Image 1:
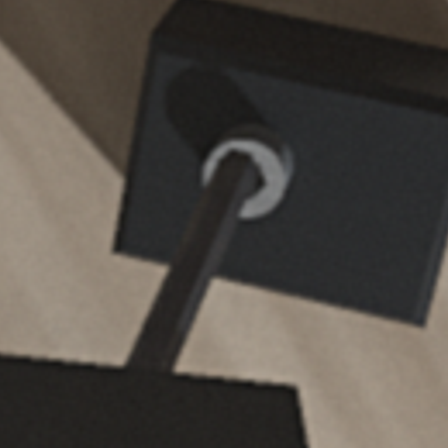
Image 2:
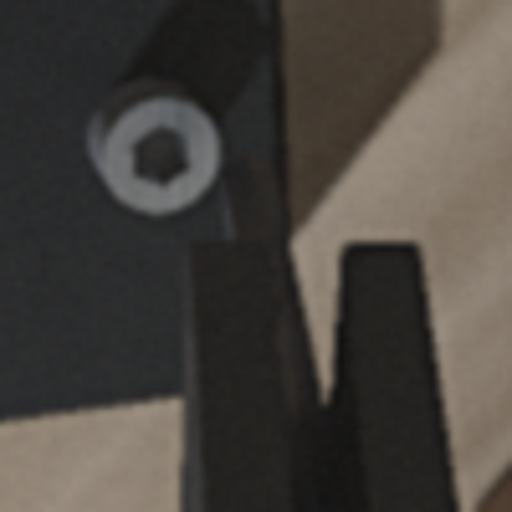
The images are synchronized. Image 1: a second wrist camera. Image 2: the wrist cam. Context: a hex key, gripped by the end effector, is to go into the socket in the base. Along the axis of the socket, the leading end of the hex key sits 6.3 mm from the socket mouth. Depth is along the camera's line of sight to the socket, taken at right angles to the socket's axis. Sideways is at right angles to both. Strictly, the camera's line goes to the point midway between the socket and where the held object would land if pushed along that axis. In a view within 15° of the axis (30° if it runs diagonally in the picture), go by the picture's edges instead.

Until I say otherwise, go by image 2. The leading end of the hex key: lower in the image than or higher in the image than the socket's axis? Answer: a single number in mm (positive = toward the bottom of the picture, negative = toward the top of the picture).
0
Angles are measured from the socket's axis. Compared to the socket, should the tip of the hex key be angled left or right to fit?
Left.
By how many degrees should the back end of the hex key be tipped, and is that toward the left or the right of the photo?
11°, toward the right.
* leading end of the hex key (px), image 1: [238, 164]
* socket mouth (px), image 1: [244, 179]
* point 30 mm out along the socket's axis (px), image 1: [174, 319]
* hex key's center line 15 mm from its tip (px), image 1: [195, 262]
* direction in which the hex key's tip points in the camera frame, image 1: [0.32, -0.59, 0.74]
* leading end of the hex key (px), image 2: [247, 180]
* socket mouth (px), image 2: [161, 156]
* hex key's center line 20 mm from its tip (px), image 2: [271, 302]
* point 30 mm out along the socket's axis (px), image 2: [295, 337]
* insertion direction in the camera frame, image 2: [-0.19, -0.38, 0.91]
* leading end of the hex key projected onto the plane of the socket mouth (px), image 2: [221, 147]
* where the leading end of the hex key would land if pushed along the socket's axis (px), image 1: [251, 139]
